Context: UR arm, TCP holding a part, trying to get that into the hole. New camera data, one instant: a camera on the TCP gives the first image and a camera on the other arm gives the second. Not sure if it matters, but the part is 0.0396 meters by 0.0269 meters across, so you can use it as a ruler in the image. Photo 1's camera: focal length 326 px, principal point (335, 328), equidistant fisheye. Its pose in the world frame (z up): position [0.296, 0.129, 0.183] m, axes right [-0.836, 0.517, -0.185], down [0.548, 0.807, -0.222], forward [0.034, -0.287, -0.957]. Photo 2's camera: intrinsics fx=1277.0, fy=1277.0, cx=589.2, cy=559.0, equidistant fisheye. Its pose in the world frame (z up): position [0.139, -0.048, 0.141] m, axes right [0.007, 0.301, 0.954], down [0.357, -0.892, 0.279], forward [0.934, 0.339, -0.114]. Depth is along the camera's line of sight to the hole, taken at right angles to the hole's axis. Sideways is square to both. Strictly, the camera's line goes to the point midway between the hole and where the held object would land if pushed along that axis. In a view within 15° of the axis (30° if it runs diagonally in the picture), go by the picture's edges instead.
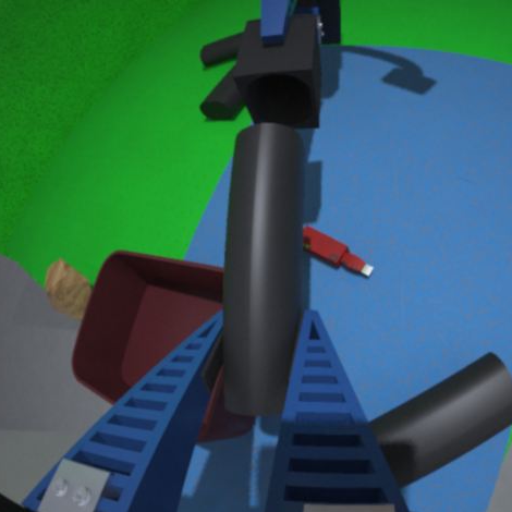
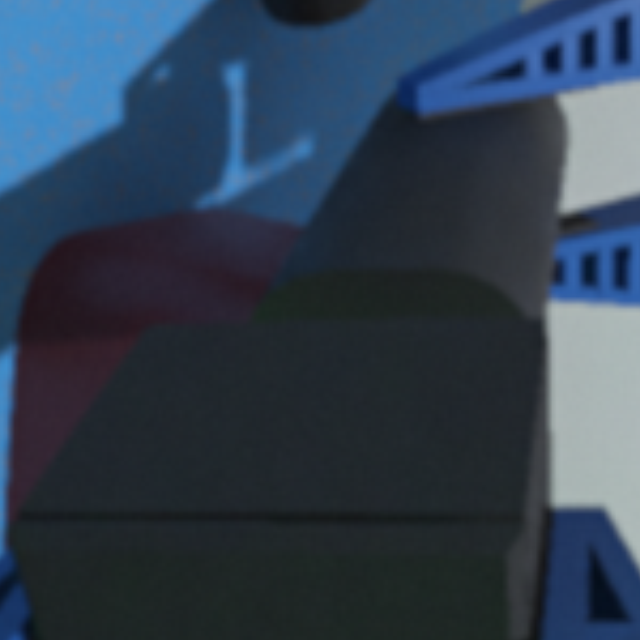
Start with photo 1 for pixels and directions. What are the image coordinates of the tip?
(271, 149)
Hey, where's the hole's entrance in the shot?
(280, 103)
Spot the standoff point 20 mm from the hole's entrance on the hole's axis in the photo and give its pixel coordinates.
(276, 139)
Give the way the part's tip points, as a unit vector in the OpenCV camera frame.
[0.00, -1.00, -0.01]
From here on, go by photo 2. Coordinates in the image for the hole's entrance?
(355, 447)
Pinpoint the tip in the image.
(389, 364)
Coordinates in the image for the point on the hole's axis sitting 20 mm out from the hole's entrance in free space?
(383, 367)
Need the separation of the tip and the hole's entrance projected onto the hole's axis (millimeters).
25 mm
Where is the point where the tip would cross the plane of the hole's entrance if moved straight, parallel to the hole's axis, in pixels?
(355, 461)
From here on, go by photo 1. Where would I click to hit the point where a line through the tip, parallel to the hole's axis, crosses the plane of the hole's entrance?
(276, 104)
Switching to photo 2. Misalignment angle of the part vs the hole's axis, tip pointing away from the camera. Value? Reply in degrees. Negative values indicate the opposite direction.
0
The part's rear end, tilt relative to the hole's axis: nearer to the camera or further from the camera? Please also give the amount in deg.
0 deg
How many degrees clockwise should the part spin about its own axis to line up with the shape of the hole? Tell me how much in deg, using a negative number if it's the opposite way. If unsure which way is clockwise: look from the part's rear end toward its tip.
0
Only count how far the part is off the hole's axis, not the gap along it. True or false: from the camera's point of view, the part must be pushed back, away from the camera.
False
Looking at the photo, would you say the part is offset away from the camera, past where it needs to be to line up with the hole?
Yes
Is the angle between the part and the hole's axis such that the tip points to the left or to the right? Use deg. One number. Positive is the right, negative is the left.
0
